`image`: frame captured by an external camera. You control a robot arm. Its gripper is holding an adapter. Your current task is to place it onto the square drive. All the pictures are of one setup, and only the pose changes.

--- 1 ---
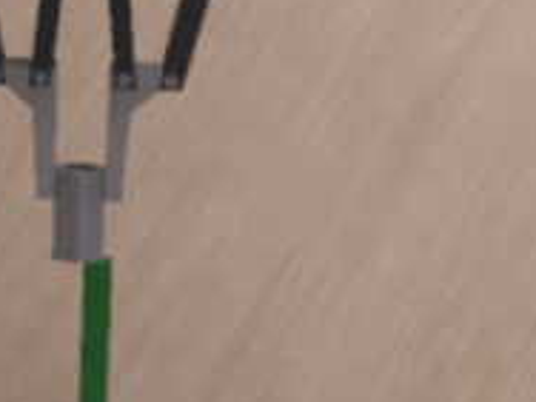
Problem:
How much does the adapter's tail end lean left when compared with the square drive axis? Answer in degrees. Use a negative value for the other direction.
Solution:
0
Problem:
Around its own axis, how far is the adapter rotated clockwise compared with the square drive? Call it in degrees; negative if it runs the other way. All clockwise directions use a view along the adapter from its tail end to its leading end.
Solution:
-4
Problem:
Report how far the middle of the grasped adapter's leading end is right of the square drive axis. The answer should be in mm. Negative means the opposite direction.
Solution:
-6.9
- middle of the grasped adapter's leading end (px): x=77, y=257

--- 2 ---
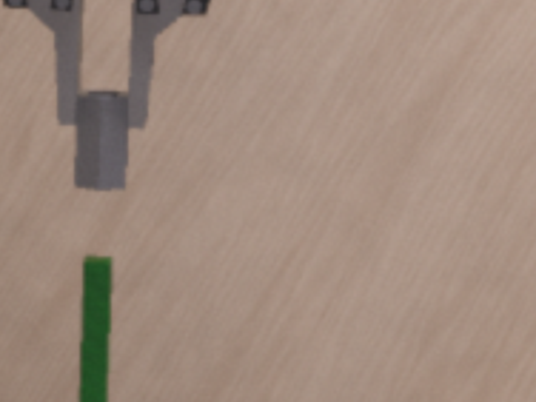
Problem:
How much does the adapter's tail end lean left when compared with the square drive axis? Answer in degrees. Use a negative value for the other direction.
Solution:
0
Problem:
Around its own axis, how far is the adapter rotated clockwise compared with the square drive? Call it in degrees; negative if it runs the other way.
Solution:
0
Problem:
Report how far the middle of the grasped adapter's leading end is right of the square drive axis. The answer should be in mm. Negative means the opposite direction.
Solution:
0.0
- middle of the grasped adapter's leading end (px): x=100, y=185

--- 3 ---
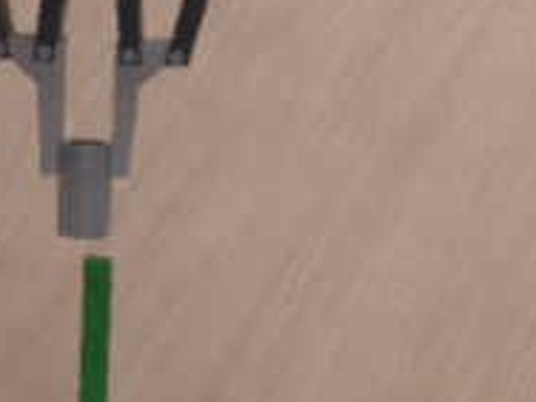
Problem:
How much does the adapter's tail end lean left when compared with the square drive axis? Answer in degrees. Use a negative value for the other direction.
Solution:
0
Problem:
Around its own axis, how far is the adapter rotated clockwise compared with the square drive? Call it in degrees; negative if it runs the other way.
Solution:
4
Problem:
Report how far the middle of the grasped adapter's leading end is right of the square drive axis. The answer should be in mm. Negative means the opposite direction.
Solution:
-5.1
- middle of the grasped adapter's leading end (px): x=83, y=233

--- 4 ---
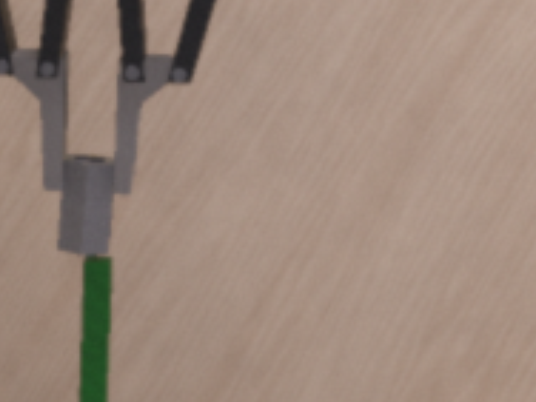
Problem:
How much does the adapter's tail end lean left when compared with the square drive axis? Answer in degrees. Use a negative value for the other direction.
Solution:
-3
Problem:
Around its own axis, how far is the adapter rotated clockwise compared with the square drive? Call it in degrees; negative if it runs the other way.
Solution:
0
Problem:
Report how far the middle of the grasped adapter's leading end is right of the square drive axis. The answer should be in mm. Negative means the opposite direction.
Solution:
-5.0
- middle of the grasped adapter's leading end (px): x=83, y=249

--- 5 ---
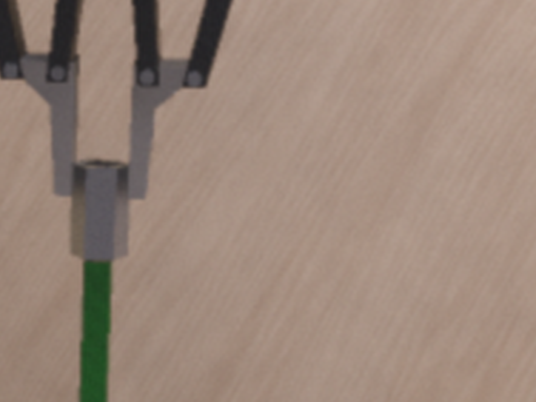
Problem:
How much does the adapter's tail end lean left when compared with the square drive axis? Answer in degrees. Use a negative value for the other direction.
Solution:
0
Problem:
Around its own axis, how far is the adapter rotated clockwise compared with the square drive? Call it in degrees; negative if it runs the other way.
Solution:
26
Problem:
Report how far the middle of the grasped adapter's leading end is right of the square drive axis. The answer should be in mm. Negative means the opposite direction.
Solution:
0.1
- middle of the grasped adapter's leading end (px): x=98, y=254

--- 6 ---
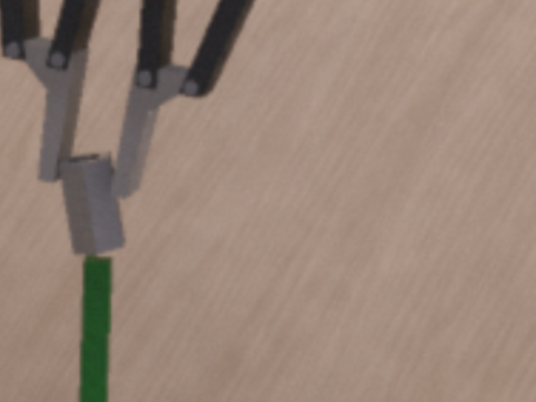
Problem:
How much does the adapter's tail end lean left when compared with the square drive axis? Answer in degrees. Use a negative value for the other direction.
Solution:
11
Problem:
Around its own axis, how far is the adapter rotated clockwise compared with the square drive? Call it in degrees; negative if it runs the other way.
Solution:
0
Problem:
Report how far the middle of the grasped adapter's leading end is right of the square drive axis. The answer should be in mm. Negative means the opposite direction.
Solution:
0.3
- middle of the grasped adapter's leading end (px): x=99, y=248

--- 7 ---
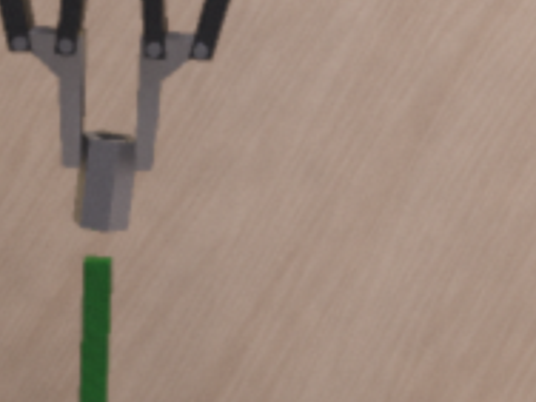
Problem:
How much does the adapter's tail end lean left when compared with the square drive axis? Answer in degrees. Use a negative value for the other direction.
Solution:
-5
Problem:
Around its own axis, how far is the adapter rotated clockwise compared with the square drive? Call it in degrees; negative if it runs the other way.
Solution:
-20
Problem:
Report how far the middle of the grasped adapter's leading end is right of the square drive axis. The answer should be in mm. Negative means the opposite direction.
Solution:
0.3
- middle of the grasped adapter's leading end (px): x=100, y=225

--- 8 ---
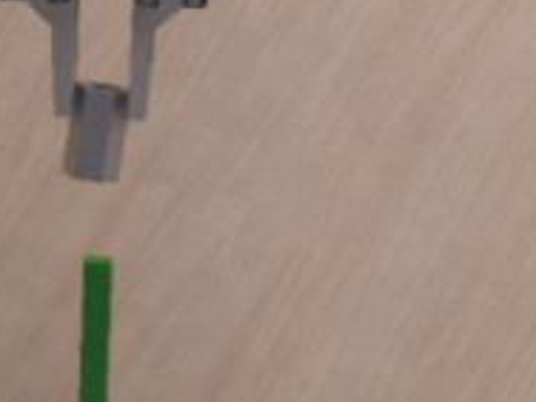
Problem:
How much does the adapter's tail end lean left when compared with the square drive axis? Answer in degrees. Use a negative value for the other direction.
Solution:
-7
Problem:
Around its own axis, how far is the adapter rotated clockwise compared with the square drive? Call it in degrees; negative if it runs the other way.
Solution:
-28
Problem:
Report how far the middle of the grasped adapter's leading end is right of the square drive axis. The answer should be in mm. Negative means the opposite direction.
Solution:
-3.7
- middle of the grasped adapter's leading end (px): x=89, y=176
